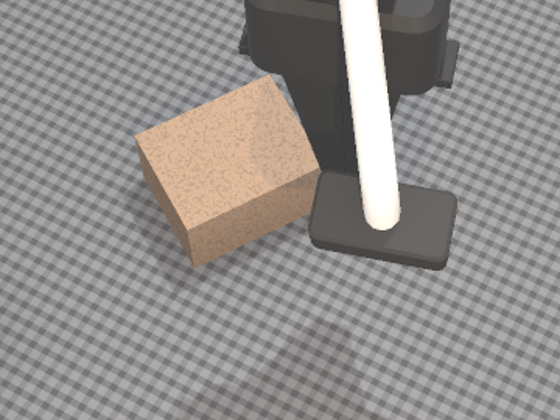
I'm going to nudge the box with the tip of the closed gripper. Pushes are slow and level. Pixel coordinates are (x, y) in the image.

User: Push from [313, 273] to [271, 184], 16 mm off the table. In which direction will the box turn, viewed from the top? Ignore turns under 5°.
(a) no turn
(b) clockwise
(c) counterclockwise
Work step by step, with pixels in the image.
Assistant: In the image, it goes mostly up.
The center of mass is at [232, 170]. Projected to the push's height, it's at [232, 176].
The push's line passes right of the center of mass.
Pushing up, right of the center of mass, turns it counterclockwise.
Answer: c
